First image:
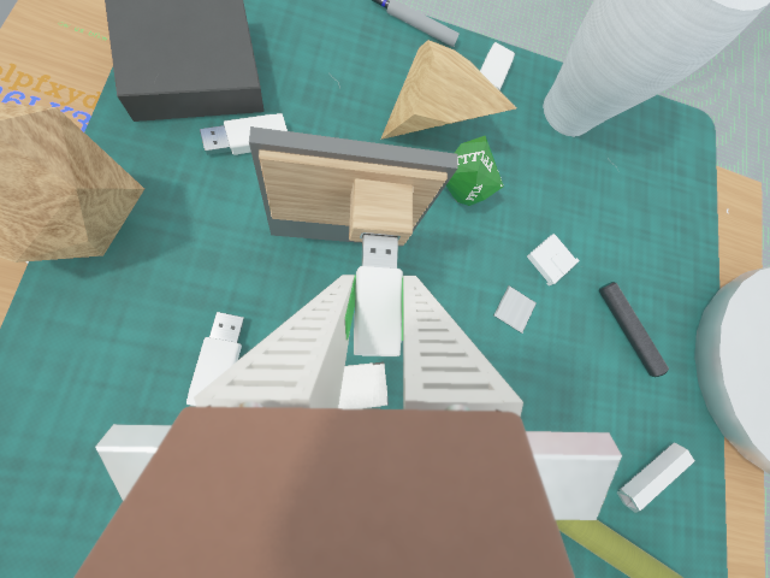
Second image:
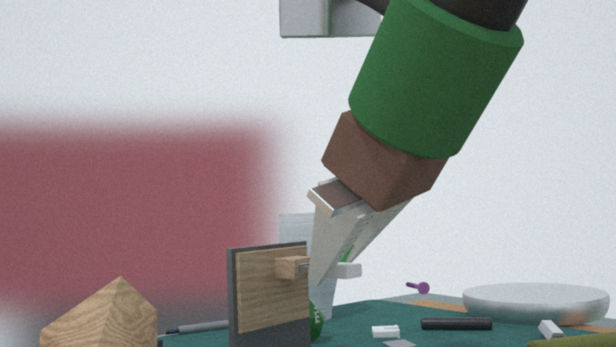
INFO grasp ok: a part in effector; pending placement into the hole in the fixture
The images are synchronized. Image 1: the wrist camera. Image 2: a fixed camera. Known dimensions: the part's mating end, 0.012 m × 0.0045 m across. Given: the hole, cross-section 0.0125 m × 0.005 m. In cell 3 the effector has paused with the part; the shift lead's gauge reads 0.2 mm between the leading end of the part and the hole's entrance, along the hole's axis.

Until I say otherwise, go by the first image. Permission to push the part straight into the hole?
Yes. It's lined up and straight, so guide it straight in.

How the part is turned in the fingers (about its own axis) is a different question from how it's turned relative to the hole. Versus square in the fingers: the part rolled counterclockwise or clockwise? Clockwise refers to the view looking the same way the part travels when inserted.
Clockwise
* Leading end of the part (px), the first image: (379, 237)
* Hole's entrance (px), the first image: (380, 237)
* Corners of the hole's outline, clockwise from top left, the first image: (363, 233), (398, 236), (395, 241), (361, 238)
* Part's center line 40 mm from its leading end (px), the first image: (376, 352)
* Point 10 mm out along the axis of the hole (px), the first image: (379, 264)
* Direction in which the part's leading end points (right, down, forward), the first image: [0.02, -0.97, 0.22]
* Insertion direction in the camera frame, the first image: [0.02, -0.97, 0.22]
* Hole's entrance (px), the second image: (305, 268)
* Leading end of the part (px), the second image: (305, 268)
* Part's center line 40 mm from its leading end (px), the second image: (353, 271)
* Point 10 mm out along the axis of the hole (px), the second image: (316, 268)
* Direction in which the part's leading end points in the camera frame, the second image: [-0.72, 0.07, 0.69]
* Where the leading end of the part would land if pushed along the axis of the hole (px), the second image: (305, 268)
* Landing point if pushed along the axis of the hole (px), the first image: (379, 237)
